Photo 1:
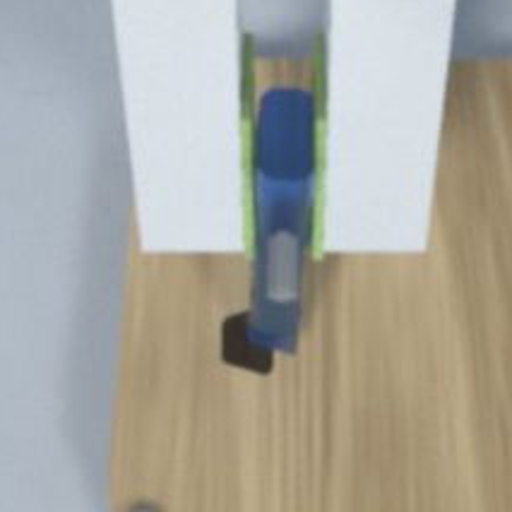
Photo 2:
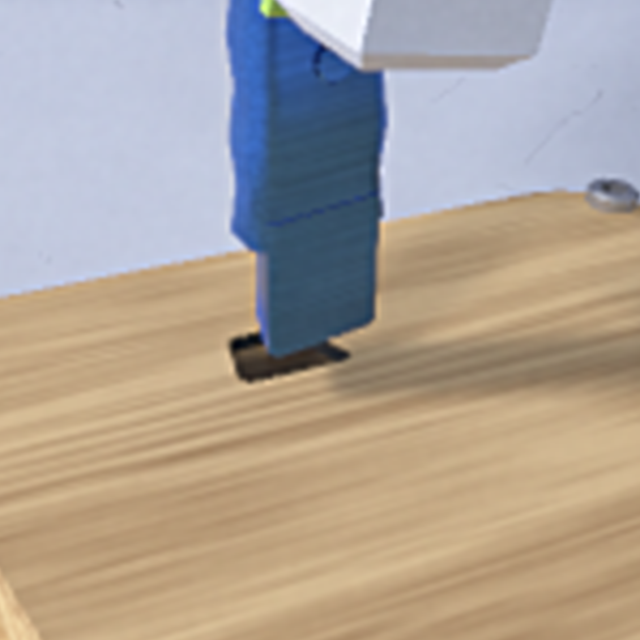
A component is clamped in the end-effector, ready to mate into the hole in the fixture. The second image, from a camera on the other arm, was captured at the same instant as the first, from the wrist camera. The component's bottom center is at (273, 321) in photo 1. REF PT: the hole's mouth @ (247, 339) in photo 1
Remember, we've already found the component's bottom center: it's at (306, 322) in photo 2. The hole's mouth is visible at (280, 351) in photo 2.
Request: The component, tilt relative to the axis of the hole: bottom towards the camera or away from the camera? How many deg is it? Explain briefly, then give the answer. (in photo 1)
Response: If it were straight, the component would be seen about 30° from end-on
It's seen about 24° from end-on
Its back end leans 30 - 24 = 6° towards the camera, so its bottom points away from the camera
Answer: Away, 6 deg
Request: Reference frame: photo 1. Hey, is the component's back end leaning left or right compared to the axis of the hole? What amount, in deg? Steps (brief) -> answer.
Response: Bottom at (273, 321)
50 mm back along its center line: (286, 141)
If it were straight, that would be at (270, 100)
The difference has a component of 14.1 px right
At about 8.72 px/mm, that's 14.1 / 8.72 = 1.6 mm
Its back end leans asin(1.6 / 50) = 2° that way, so its bottom points left
Answer: Right, 2 deg
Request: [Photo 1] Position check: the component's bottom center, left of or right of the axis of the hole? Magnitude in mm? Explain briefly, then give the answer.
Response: Bottom at (273, 321), hole at (247, 339)
Gap along the axis ≈ 5.4 mm
Pushed straight in, it lands at (273, 339)
Its miss has a component of 26.1 px right
Scale that way ≈ 6.62 px/mm
Offset = 26.1 / 6.62 = 3.9 mm
Answer: Right, 3.9 mm
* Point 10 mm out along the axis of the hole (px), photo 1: (245, 305)
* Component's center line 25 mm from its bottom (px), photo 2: (309, 72)
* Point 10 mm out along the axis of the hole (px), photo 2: (289, 258)
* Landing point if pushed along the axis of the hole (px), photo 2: (301, 371)
